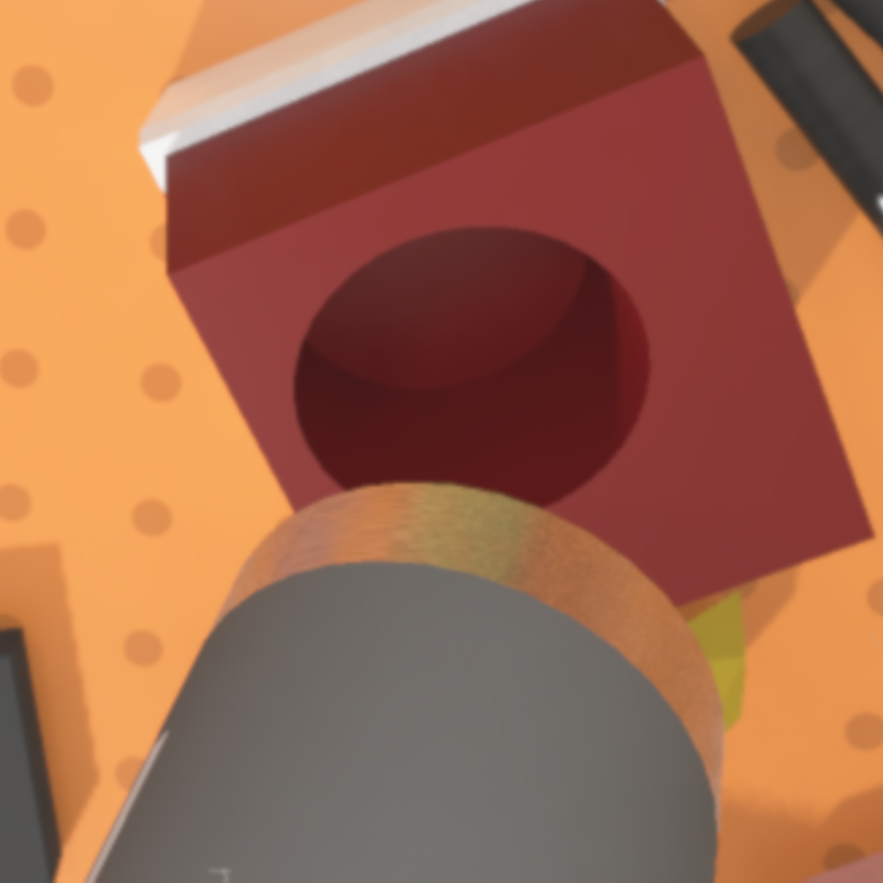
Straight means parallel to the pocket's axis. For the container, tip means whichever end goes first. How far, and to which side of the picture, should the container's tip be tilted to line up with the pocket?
20° to the left
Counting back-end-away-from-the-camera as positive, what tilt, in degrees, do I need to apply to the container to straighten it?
7 degrees
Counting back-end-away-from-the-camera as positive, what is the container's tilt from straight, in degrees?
-7 degrees
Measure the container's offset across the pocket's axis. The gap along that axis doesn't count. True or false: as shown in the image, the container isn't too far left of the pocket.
False
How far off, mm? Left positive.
8.8 mm
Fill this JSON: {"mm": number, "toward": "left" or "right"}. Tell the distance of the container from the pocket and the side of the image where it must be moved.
{"mm": 8.8, "toward": "right"}
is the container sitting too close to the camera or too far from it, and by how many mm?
too close to the camera, 13.1 mm
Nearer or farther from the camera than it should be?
nearer
